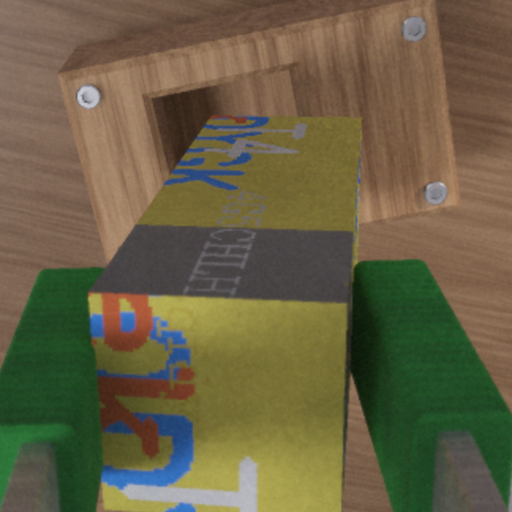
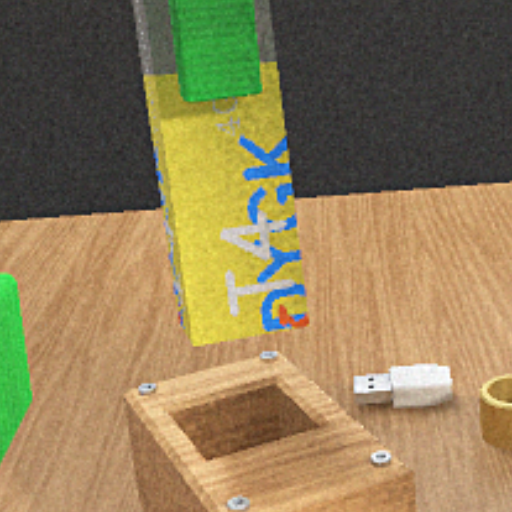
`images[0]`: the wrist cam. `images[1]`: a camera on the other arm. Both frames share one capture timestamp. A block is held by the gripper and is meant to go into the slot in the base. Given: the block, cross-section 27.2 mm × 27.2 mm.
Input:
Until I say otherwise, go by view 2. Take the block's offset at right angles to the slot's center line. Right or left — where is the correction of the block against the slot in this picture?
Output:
Left

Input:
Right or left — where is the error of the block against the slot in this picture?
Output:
Right

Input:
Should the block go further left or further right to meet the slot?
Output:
left

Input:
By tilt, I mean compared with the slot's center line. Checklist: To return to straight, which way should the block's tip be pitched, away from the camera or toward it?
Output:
The tip should be pitched 10° away from the camera.

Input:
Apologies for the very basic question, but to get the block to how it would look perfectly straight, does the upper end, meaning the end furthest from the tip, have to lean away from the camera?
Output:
No

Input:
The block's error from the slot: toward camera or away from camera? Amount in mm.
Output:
Toward camera, 7.8 mm.

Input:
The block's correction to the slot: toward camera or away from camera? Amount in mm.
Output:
Away from camera, 7.8 mm.

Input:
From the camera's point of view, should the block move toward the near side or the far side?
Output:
Toward the far side.
